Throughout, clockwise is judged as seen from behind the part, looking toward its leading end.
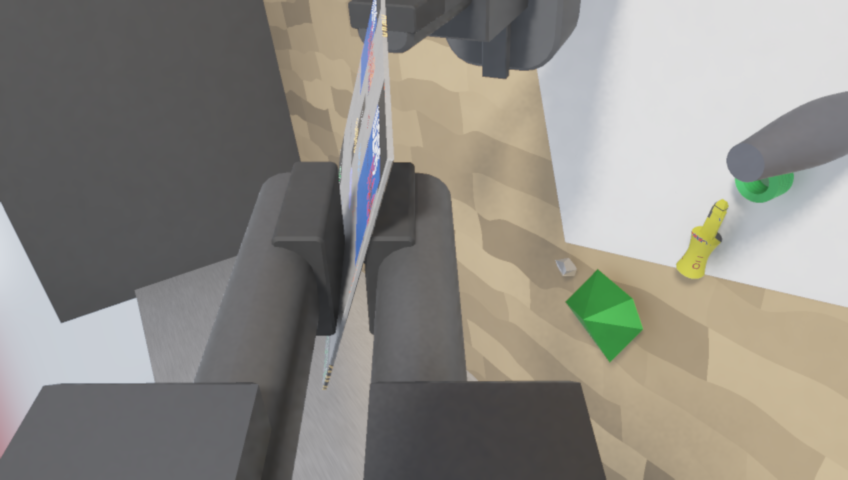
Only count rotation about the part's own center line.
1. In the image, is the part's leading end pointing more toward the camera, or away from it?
away
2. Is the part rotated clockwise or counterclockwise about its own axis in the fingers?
clockwise
